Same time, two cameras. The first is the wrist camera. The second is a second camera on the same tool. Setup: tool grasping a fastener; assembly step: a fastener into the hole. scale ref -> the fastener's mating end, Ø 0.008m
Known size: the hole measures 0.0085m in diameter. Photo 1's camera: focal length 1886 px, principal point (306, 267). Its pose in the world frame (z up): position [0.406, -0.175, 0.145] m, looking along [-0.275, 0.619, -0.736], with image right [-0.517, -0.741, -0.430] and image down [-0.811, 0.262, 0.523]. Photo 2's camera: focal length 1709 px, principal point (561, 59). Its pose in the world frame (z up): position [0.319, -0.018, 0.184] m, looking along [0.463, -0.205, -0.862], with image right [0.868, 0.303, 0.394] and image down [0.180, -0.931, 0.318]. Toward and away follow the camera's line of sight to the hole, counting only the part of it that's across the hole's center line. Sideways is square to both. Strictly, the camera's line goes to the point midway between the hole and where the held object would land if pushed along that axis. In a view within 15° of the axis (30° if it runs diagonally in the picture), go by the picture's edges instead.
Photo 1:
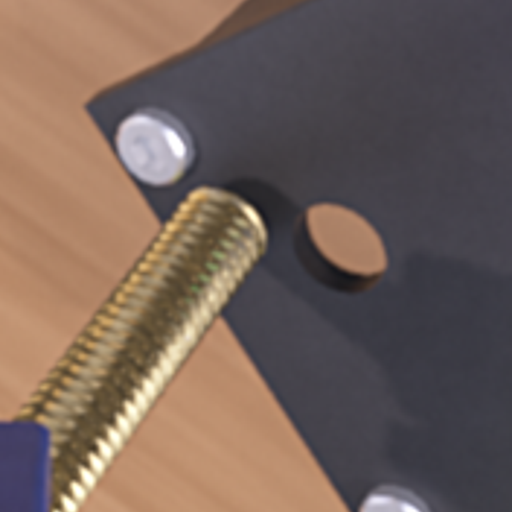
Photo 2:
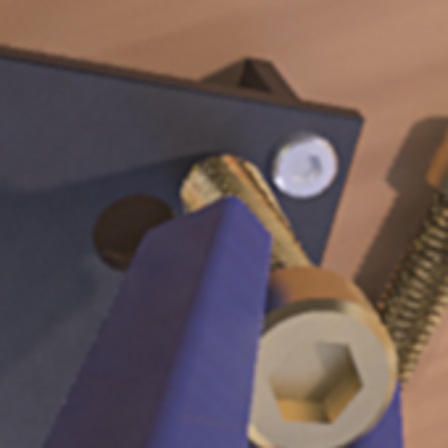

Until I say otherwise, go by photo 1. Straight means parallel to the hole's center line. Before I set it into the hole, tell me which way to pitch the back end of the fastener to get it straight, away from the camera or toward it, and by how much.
Toward the camera by 7°
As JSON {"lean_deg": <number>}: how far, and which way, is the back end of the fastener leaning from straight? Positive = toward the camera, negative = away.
{"lean_deg": -7}
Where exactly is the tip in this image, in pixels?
(226, 224)
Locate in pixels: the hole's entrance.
(338, 250)
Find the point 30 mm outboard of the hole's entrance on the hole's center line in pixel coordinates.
(161, 469)
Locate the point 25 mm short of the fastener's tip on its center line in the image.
(70, 431)
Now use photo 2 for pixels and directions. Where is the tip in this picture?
(222, 192)
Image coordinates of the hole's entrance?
(136, 233)
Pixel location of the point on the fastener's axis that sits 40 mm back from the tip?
(296, 342)
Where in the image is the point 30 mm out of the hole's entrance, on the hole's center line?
(201, 380)
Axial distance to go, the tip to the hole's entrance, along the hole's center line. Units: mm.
2.6 mm
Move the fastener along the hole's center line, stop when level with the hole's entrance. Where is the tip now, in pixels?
(216, 182)
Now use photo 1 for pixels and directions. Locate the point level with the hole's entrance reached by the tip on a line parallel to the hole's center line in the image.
(240, 208)
